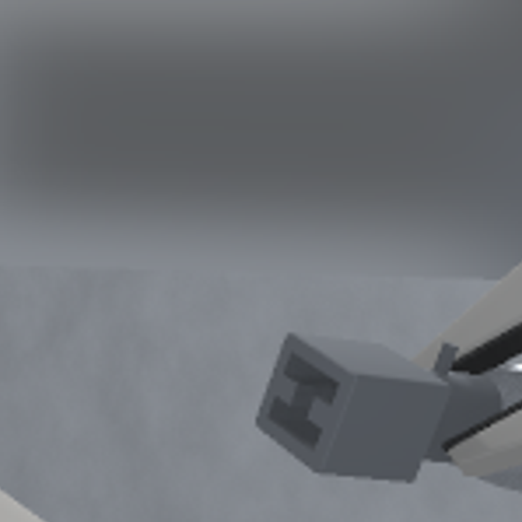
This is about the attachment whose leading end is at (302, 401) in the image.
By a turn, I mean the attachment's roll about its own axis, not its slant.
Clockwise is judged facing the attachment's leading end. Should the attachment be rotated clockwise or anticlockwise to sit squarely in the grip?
clockwise

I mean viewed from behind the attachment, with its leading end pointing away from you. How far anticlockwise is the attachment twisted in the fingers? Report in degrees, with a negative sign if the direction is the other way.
-18
